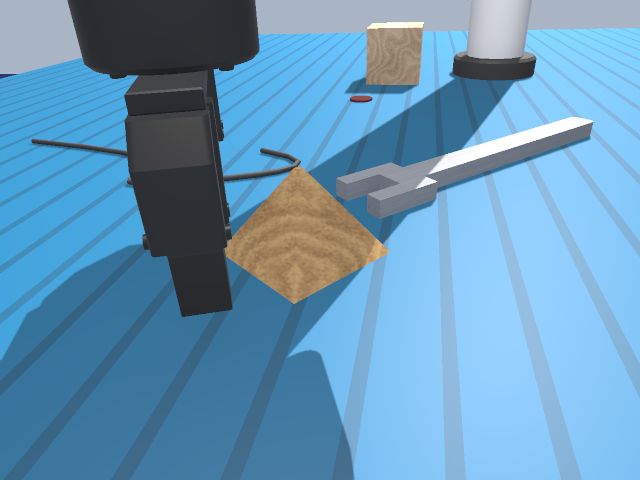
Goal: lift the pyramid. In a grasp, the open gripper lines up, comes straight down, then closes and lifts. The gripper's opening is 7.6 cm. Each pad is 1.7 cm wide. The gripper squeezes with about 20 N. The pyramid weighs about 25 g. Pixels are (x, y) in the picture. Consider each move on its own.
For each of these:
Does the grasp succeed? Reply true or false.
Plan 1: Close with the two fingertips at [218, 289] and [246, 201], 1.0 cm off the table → false
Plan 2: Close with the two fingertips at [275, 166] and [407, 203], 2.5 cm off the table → false
